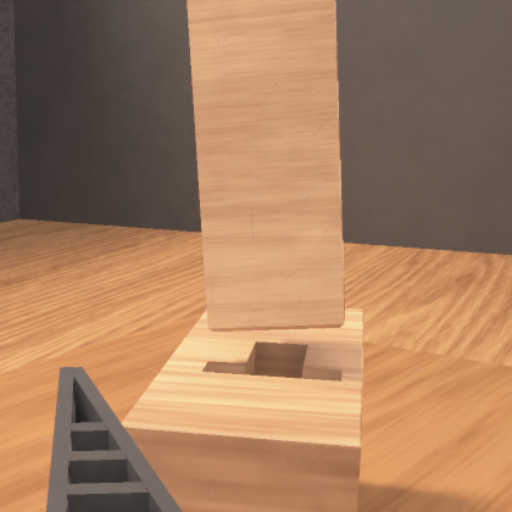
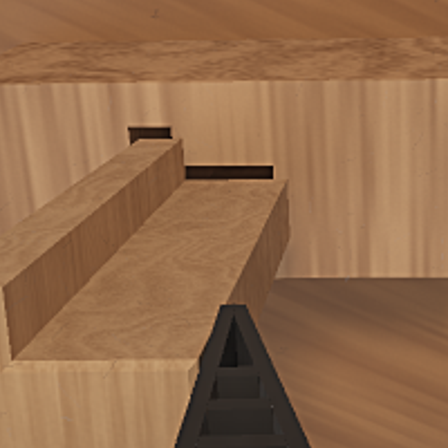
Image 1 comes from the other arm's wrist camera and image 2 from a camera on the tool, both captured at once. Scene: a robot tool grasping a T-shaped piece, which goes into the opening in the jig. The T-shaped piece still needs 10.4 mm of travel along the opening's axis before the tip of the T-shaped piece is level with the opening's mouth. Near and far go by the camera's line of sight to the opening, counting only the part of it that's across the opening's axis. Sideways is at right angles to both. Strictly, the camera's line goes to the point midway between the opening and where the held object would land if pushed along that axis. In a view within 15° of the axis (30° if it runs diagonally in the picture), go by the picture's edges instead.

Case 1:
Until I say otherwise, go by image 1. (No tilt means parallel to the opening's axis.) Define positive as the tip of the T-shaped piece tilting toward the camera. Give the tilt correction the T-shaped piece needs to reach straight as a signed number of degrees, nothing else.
-2
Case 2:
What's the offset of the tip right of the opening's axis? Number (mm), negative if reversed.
1
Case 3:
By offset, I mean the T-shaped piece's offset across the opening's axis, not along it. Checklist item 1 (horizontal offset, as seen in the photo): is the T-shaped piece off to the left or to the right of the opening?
Right
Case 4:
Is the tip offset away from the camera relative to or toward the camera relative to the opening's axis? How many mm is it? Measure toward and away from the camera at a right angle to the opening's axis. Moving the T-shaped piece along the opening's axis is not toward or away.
away, 5 mm
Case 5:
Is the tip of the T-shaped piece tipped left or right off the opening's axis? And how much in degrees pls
right, 5°
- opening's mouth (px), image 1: (276, 358)
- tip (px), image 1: (280, 317)
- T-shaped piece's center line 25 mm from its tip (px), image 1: (276, 226)
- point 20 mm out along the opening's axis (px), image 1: (279, 286)
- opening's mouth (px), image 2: (204, 194)
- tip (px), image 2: (218, 208)
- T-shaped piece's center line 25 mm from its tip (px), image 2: (200, 232)
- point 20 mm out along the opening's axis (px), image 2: (189, 219)
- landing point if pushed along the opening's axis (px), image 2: (225, 195)
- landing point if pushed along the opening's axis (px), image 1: (279, 354)
